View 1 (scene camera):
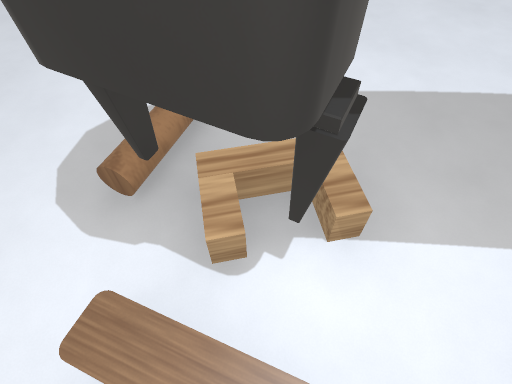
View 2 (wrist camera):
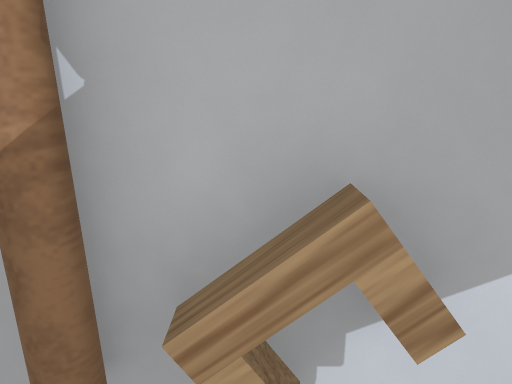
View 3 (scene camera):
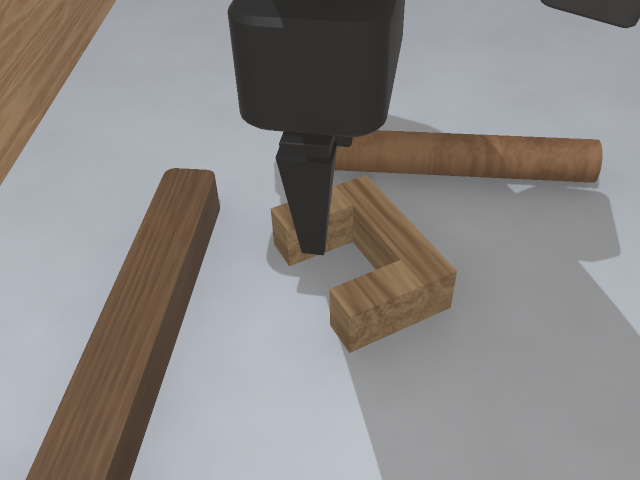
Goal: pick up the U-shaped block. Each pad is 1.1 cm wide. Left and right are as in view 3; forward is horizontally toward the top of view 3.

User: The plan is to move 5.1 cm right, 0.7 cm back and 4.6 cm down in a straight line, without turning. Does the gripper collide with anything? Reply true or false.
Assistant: true
